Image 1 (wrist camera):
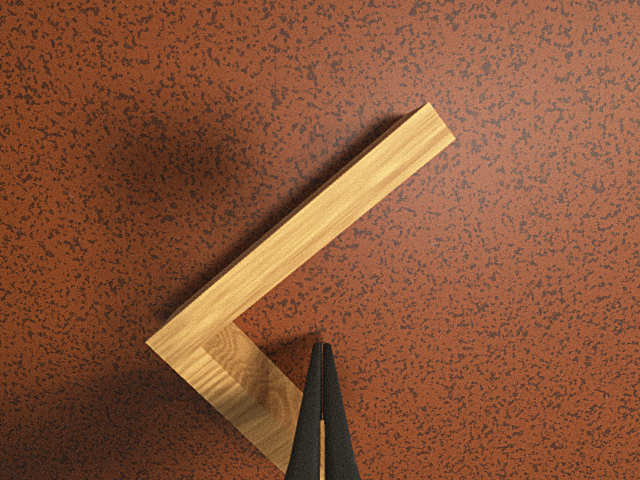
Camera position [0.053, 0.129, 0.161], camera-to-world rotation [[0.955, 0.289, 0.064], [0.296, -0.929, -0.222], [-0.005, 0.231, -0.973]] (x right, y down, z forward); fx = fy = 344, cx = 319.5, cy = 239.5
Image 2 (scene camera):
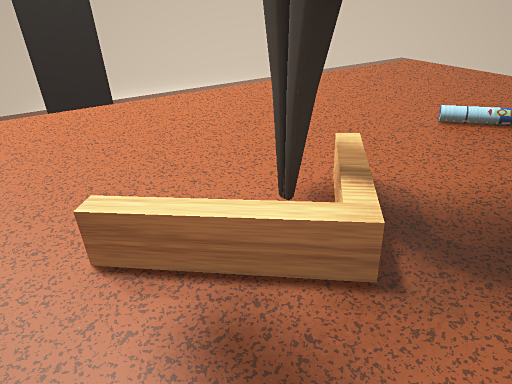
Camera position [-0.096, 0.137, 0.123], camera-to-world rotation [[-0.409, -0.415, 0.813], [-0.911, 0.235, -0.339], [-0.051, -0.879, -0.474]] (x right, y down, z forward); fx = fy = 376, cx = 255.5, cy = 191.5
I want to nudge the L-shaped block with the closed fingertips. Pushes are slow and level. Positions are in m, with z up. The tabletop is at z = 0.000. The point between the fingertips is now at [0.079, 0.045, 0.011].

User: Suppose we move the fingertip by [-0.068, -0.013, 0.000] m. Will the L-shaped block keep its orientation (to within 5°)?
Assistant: No.

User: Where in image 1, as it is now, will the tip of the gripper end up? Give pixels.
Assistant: [177, 331]

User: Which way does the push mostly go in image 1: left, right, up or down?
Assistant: left

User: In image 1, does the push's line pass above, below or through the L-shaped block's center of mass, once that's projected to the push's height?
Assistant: Below it
